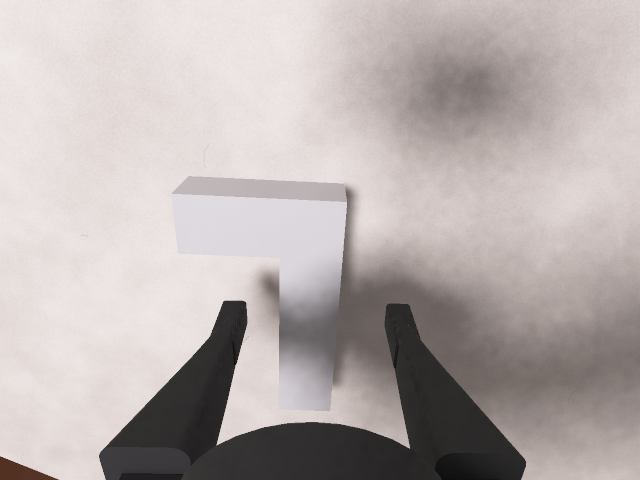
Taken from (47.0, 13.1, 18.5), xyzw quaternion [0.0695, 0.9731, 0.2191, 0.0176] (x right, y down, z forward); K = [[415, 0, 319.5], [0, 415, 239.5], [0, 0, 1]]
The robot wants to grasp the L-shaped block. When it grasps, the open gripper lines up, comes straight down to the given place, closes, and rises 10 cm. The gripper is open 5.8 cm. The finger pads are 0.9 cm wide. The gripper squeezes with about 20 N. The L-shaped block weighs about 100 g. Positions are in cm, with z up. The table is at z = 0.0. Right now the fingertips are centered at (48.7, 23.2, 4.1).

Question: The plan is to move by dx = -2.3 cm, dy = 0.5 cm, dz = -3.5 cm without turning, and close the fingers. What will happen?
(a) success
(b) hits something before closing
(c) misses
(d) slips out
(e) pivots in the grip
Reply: b

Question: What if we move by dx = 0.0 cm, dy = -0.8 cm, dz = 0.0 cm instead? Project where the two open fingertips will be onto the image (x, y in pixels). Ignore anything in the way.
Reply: (243, 297) and (383, 300)

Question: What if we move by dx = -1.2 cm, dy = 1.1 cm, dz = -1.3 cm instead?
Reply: (283, 312) and (409, 314)

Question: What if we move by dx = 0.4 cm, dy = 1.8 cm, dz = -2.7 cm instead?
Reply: (255, 311) and (371, 313)
